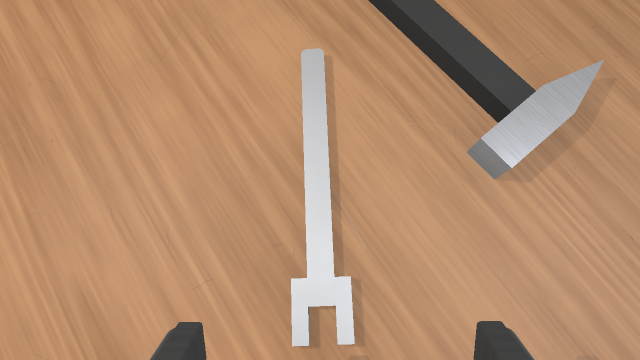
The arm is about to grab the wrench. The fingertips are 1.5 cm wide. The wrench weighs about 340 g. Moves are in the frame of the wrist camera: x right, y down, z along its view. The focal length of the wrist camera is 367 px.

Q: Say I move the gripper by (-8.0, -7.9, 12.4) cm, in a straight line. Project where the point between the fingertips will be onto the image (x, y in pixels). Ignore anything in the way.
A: (220, 158)

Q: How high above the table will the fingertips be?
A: 0.5 cm

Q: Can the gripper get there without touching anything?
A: No.

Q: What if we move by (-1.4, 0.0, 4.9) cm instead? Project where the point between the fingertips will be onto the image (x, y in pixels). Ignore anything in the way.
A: (307, 300)

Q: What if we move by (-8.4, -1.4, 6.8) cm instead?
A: (186, 265)
